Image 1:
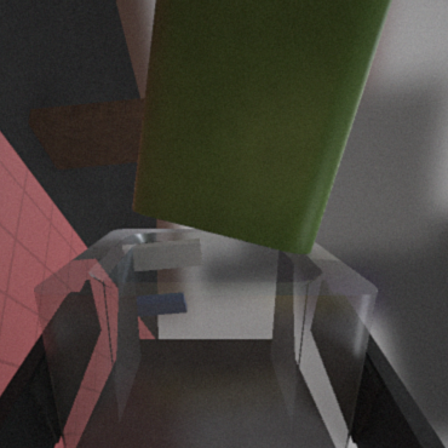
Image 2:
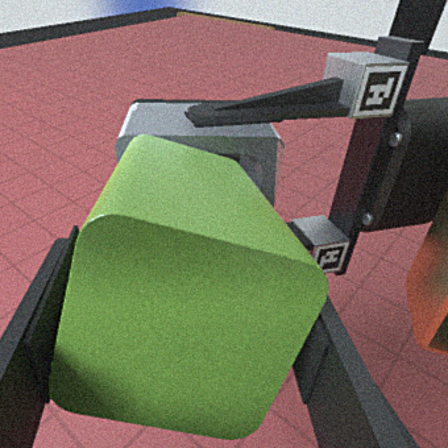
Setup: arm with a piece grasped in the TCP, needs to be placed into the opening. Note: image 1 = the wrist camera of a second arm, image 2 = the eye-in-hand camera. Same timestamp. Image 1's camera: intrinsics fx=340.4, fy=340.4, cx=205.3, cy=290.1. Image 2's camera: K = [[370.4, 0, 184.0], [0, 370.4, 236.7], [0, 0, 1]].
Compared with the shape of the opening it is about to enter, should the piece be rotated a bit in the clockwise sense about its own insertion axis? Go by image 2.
No

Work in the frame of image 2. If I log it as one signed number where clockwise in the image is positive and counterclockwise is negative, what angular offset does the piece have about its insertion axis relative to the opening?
16°

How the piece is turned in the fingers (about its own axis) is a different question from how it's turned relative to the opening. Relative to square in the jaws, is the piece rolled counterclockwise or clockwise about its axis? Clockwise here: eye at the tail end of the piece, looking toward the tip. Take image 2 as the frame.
clockwise

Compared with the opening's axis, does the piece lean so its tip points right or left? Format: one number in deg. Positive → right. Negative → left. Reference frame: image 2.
-2

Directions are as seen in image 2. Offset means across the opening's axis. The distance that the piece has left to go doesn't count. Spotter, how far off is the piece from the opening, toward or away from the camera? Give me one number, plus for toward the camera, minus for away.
+6 mm

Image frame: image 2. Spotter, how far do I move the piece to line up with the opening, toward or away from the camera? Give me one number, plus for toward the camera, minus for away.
-6 mm

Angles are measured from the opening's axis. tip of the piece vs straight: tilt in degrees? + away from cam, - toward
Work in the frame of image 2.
+11°

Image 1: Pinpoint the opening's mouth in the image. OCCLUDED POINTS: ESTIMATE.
(205, 250)

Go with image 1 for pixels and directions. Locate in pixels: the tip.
(231, 220)

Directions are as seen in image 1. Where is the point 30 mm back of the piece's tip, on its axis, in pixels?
(265, 67)

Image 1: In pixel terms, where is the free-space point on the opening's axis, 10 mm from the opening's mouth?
(205, 202)

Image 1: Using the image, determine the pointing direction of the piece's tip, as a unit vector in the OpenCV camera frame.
[-0.19, 0.91, 0.37]

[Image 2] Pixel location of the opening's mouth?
(197, 210)

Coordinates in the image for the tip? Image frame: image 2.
(174, 202)

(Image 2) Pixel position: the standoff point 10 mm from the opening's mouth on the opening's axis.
(198, 226)

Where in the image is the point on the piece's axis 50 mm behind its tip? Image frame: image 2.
(178, 284)

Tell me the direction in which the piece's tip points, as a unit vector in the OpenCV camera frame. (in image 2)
[-0.04, -0.40, 0.92]

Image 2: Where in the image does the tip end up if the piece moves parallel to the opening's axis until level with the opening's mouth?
(174, 194)

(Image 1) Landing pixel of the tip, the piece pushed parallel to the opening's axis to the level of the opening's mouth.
(231, 242)
